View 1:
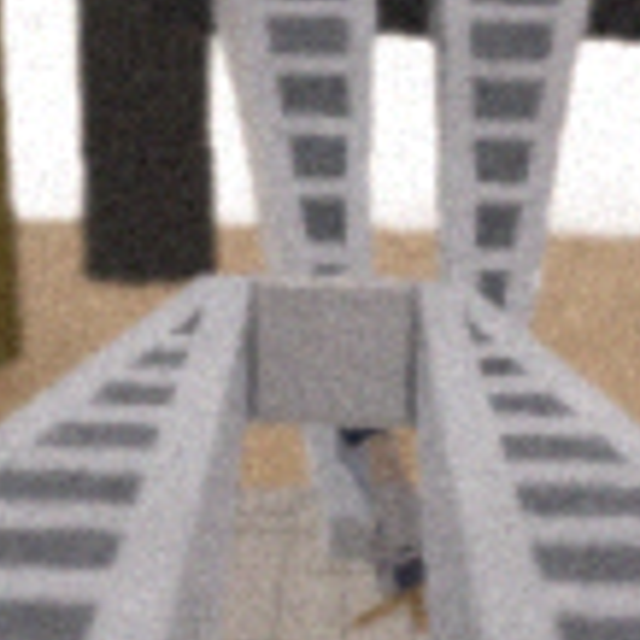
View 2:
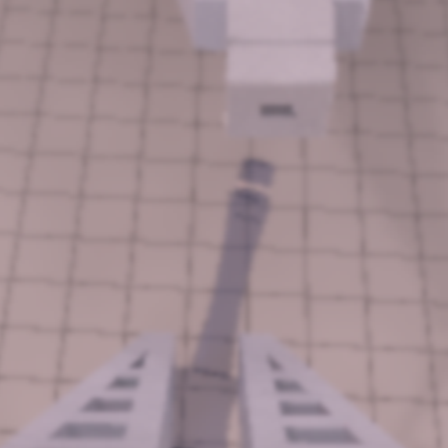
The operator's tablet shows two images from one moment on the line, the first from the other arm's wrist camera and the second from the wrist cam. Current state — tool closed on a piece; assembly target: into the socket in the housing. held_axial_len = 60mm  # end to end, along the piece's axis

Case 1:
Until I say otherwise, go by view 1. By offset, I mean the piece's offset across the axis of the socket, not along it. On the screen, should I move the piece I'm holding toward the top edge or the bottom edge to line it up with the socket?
top

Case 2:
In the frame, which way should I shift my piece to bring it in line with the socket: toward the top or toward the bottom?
top

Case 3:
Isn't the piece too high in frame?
No

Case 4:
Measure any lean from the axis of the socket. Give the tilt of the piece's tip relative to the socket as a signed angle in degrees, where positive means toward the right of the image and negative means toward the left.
-11.1°

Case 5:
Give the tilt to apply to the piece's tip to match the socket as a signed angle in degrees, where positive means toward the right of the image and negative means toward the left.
+11.1°

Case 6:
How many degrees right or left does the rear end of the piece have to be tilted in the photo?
11.1° left.

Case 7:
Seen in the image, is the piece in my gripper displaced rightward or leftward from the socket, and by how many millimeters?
Rightward, 2.1 mm

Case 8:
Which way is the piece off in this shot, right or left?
It's off to the right.

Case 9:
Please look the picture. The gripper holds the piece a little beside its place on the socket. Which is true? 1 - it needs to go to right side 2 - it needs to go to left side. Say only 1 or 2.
2

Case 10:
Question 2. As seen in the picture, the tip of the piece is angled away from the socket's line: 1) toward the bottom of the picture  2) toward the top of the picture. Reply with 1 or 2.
2

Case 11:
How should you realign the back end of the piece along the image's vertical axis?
Tilt it up
